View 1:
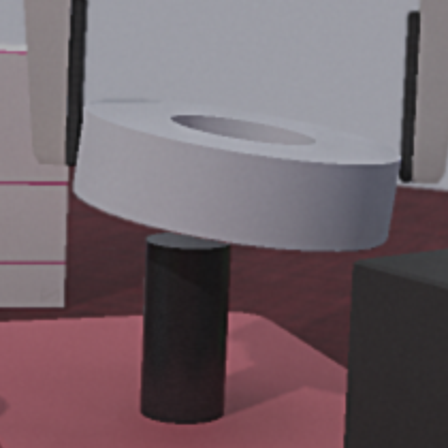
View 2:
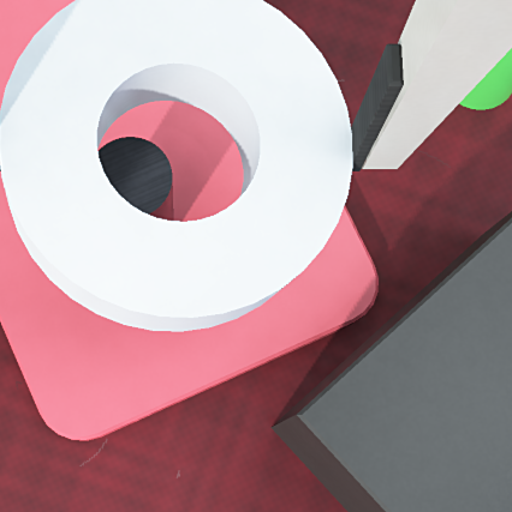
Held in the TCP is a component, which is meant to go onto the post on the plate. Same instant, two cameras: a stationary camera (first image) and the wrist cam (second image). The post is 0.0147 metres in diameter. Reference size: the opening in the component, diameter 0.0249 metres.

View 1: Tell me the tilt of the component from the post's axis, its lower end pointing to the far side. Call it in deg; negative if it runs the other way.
1
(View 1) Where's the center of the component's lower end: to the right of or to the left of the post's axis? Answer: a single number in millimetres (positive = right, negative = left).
6.8
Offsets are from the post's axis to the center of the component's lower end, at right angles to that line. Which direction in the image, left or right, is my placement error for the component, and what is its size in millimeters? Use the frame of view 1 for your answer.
Right, 6.8 mm
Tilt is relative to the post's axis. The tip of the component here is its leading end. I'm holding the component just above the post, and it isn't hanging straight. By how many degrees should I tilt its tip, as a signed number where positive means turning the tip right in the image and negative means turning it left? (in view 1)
7°
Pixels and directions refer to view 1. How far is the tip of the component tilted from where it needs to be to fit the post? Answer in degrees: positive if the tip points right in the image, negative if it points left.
-7°
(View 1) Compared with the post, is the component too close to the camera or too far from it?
Too close
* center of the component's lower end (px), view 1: (230,211)
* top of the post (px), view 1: (188,240)
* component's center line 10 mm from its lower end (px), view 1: (239,154)
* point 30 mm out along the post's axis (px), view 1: (196,65)
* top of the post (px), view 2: (129,177)
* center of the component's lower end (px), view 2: (169,171)
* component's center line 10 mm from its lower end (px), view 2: (176,151)
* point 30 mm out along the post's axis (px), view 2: (118,107)
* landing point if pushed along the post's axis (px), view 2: (169,182)
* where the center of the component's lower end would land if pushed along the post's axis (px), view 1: (228,243)
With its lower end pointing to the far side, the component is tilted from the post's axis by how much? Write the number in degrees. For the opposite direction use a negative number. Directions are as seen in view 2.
1
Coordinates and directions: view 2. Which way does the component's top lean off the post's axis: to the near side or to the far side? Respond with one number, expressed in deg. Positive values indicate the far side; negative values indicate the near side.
-1
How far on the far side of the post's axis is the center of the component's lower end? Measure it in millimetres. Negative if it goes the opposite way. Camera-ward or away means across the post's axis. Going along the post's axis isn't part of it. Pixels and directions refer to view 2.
-1.6
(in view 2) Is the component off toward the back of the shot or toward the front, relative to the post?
Toward the front
